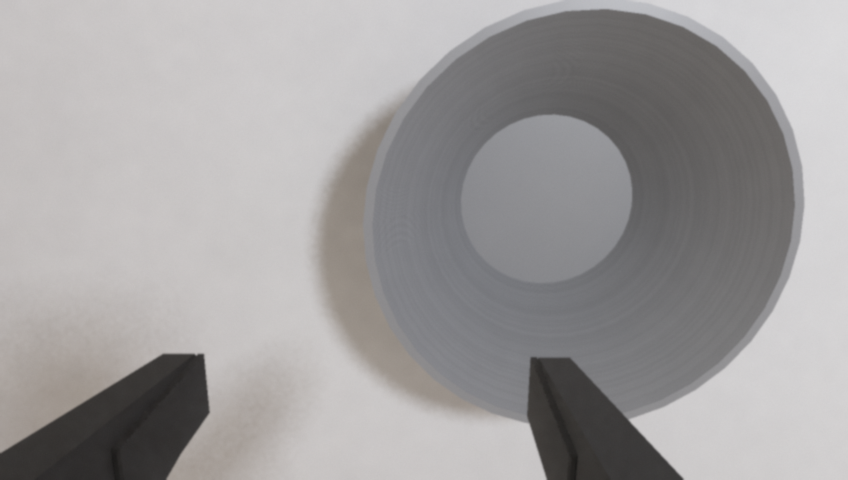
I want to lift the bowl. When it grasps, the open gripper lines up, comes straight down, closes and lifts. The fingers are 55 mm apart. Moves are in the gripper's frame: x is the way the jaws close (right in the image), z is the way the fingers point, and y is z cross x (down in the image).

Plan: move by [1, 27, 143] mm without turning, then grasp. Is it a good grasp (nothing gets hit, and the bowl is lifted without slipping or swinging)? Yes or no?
No

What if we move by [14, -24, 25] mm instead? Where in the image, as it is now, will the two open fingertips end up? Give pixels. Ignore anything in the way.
[313, 218] and [582, 220]

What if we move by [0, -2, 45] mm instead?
[276, 286] and [497, 288]

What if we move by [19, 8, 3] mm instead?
[325, 416] and [630, 419]
